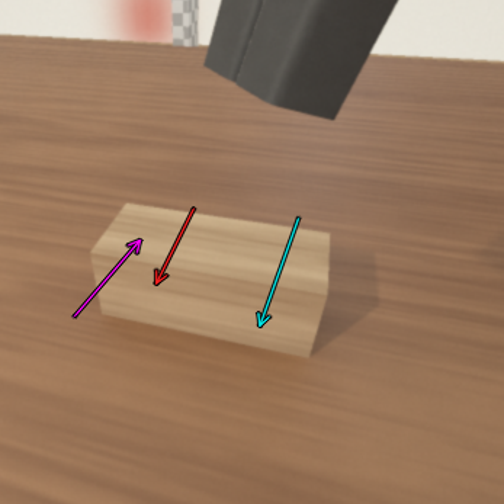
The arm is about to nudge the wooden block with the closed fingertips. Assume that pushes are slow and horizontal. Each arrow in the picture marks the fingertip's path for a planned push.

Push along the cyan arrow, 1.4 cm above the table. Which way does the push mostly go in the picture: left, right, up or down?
down

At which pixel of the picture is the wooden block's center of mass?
(211, 275)

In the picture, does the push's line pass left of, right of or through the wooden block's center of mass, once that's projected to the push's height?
Right of it

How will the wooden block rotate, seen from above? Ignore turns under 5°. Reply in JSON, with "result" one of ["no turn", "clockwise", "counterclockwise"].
{"result": "clockwise"}
